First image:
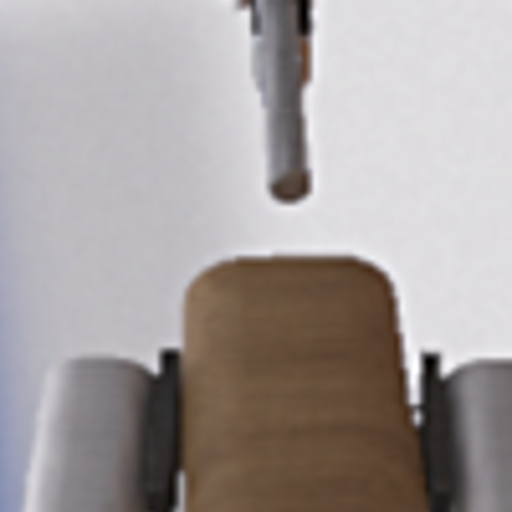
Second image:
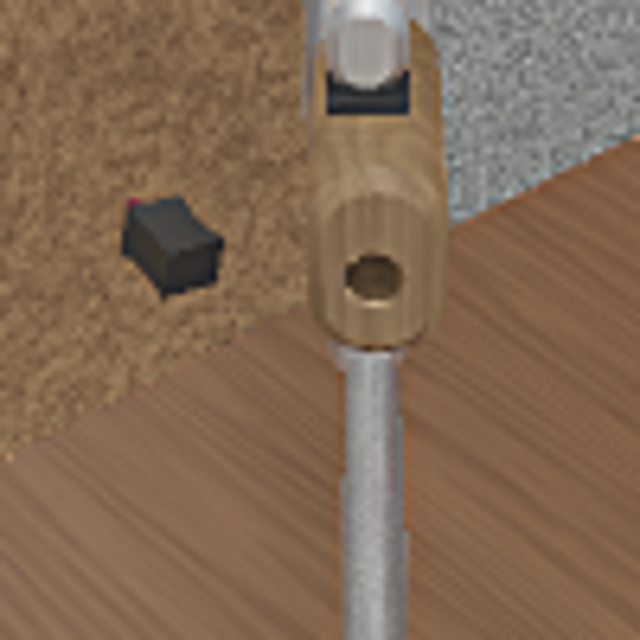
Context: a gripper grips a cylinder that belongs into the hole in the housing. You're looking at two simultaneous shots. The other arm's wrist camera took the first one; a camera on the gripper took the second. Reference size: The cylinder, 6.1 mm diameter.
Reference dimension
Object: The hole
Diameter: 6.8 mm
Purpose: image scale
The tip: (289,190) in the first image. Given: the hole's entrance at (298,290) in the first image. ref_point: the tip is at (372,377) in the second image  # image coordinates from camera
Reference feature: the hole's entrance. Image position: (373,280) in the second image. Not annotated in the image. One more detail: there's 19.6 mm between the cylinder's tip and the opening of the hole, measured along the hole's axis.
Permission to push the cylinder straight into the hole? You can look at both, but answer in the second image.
Yes. It's lined up and straight, so guide it straight in.
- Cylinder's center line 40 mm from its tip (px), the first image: (278,28)
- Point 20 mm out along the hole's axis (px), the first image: (290,188)
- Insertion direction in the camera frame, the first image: [0.05, 0.66, -0.75]
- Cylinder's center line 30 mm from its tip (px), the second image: (374,560)
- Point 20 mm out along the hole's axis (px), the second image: (373,380)
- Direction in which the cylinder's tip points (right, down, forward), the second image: [-0.01, -0.65, 0.76]
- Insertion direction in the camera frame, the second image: [-0.01, -0.65, 0.76]
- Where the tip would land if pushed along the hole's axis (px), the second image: (372,279)
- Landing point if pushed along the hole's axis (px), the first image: (297,290)
